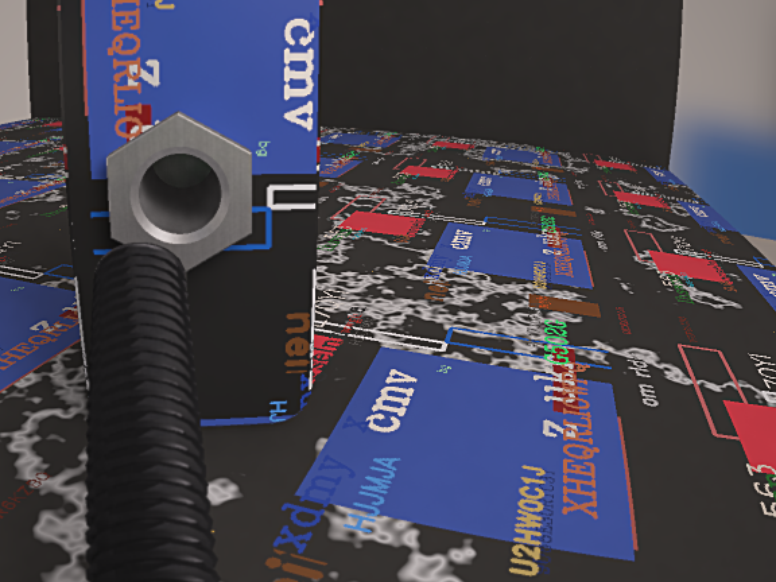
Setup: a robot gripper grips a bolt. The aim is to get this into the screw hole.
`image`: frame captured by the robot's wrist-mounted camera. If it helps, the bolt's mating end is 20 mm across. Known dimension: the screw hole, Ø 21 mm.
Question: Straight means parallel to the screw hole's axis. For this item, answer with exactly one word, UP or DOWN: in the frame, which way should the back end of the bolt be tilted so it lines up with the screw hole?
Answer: UP
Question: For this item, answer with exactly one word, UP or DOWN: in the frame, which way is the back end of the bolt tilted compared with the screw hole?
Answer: DOWN
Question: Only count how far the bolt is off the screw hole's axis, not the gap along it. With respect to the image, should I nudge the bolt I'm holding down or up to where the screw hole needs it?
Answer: up
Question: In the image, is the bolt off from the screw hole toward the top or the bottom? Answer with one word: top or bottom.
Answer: bottom
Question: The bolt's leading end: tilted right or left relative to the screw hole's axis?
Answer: Left
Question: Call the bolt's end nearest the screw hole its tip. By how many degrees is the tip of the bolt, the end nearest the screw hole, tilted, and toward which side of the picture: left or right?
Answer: 3° to the left
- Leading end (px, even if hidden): (139, 275)
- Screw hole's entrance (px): (179, 196)
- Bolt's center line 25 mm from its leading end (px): (141, 365)
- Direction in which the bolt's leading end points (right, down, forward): [-0.15, -0.67, 0.73]
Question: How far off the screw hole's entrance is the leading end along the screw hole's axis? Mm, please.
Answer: Hard to tell when looking along the axis: probably 14 to 32 mm. A look from the side would help.
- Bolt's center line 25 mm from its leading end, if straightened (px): (129, 324)
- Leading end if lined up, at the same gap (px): (177, 226)
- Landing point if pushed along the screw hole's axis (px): (147, 237)
